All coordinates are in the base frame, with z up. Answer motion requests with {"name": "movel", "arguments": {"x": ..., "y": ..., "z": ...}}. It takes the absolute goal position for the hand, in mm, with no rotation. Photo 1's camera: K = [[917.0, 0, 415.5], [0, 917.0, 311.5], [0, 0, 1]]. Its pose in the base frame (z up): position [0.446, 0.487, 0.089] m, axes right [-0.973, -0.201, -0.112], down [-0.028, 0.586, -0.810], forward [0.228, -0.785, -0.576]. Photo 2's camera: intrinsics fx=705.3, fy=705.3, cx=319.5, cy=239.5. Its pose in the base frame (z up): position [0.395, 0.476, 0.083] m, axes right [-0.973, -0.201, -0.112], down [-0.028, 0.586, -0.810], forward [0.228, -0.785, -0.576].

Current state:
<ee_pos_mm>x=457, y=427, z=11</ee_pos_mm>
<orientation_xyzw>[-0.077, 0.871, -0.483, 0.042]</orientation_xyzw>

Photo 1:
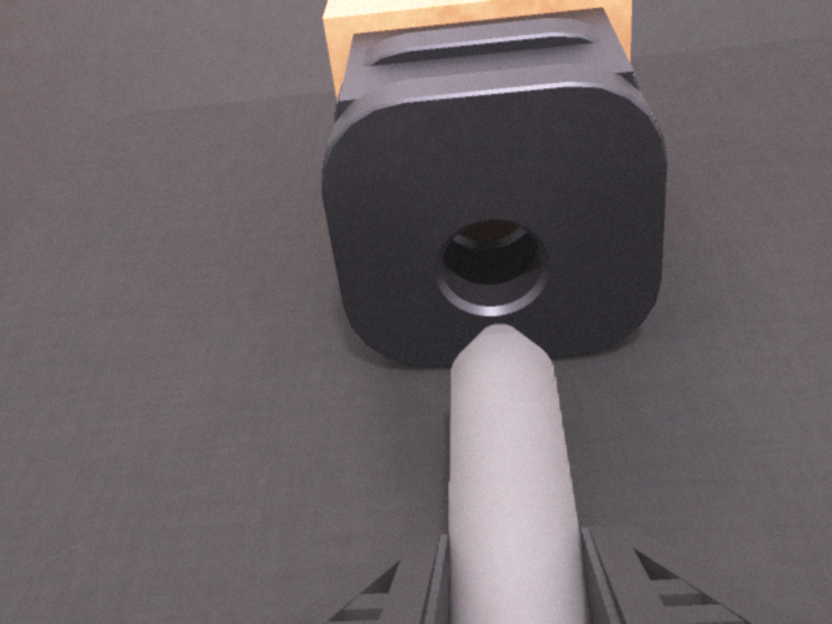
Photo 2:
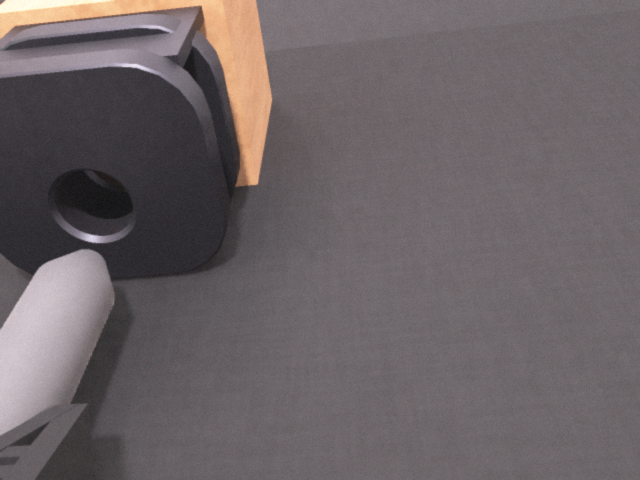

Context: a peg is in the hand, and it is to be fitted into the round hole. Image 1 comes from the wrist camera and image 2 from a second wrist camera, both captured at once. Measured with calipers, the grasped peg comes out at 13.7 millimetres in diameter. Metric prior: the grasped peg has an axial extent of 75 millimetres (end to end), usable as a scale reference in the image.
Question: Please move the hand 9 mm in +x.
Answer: {"name": "movel", "arguments": {"x": 466, "y": 427, "z": 11}}
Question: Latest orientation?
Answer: [-0.077, 0.871, -0.483, 0.042]
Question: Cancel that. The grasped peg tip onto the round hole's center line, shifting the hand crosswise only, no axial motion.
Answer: {"name": "movel", "arguments": {"x": 457, "y": 427, "z": 17}}
